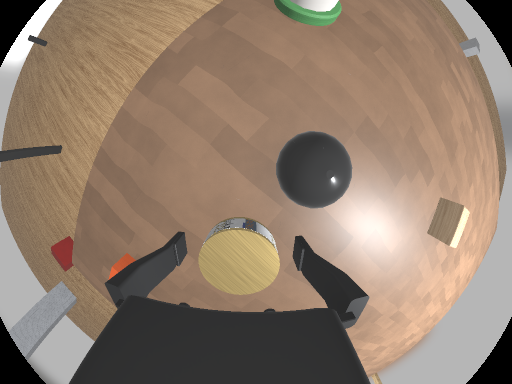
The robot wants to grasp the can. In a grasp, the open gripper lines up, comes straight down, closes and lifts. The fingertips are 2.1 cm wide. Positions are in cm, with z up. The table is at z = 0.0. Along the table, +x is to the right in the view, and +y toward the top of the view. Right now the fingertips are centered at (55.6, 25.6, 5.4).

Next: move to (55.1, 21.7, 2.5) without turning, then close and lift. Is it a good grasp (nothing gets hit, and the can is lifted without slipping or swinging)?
Yes

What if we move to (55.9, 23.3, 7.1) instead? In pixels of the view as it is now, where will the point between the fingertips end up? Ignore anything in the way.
(242, 280)

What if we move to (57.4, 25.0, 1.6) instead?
(258, 233)

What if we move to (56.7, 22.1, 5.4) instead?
(252, 277)

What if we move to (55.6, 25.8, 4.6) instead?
(240, 239)
